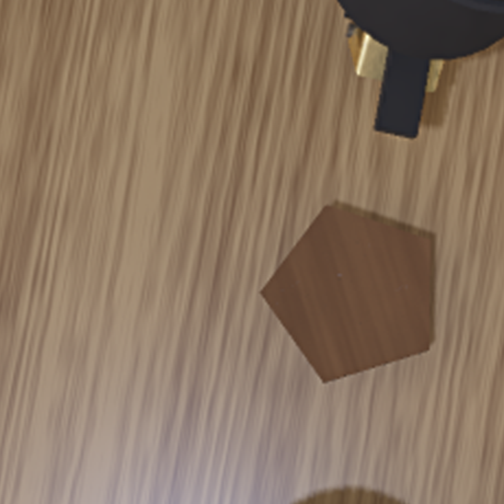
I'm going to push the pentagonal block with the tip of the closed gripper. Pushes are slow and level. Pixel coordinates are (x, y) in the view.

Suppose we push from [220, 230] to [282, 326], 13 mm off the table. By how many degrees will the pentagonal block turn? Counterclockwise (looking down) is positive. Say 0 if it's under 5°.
37
